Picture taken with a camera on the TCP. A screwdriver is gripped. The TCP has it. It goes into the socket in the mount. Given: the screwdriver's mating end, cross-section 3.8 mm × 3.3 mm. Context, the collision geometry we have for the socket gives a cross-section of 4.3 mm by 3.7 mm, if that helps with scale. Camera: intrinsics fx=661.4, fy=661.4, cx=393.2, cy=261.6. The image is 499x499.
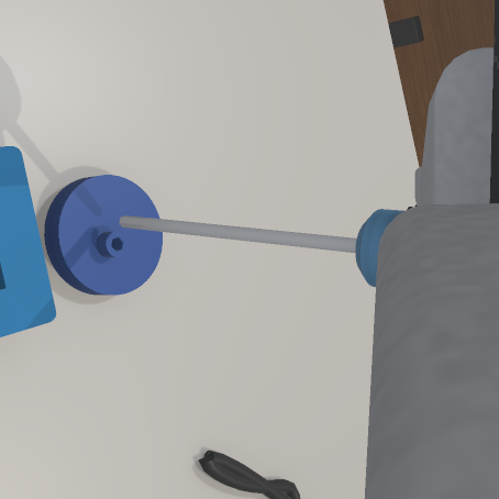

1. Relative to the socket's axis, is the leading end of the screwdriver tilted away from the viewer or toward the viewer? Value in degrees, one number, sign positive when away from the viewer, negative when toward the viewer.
-4

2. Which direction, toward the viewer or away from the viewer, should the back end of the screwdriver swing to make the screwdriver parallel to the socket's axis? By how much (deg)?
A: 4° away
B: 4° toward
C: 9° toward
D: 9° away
B

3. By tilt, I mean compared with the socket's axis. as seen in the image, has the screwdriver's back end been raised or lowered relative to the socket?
it's been lowered.

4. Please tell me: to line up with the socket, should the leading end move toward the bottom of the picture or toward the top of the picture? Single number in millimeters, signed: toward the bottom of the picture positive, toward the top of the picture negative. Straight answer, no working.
7

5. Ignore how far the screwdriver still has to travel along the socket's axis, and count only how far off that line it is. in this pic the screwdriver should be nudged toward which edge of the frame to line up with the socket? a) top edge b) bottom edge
b

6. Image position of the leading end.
(123, 221)

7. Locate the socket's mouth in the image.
(117, 244)

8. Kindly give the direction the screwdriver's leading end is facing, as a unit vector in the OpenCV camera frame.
[-0.90, -0.10, 0.41]

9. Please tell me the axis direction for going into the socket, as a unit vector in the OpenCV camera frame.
[-0.87, 0.03, 0.50]

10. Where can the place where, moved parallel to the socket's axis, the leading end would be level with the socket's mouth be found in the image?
(115, 222)
